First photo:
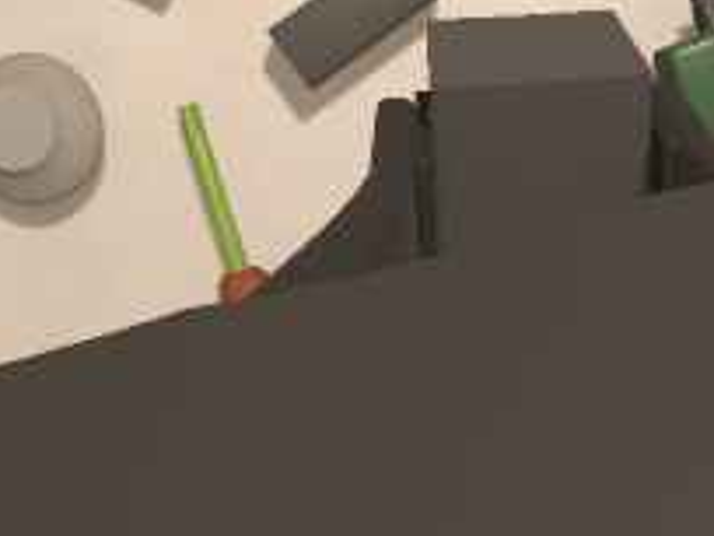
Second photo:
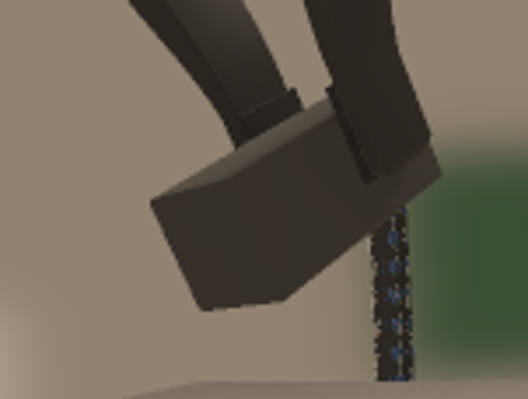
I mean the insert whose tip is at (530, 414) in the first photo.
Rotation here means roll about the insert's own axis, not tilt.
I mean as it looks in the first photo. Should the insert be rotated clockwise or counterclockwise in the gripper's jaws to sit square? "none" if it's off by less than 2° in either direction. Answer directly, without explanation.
none

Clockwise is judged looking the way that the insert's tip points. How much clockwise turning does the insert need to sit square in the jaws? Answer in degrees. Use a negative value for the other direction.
0

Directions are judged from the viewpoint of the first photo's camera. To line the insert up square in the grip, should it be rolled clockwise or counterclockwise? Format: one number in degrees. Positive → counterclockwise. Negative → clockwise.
0
